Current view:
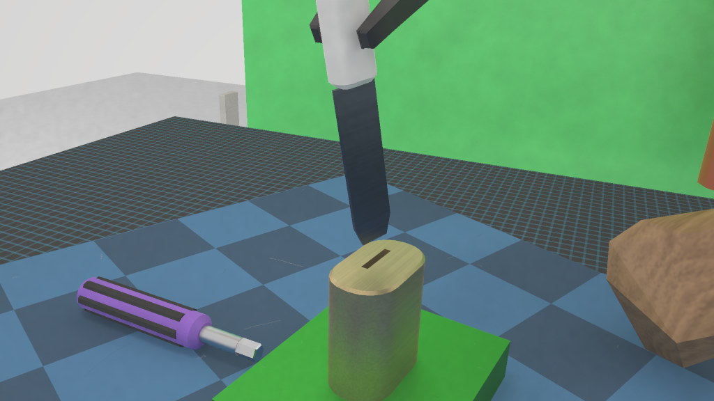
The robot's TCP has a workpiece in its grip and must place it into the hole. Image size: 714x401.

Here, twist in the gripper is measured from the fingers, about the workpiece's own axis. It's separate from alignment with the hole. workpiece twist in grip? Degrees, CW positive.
+20°
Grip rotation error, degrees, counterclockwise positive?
-20°
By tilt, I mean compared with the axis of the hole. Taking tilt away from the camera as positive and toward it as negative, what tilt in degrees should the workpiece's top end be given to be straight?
+6°
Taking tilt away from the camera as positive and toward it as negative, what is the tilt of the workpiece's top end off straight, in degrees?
-6°
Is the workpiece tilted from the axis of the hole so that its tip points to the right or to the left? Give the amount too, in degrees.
Right, 9°
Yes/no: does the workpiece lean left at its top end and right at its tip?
yes
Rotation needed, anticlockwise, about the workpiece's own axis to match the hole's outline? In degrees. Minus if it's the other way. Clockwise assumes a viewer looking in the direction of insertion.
21
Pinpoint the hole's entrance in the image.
(376, 258)
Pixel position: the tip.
(374, 239)
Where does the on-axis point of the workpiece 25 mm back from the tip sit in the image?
(366, 178)
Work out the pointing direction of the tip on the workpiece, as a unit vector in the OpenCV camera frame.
[0.13, 0.88, 0.46]
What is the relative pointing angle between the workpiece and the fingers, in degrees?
69°
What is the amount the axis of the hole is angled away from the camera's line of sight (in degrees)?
62°
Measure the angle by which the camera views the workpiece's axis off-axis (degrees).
59°
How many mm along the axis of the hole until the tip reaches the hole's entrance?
8 mm
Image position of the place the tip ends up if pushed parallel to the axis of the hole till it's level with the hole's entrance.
(373, 258)
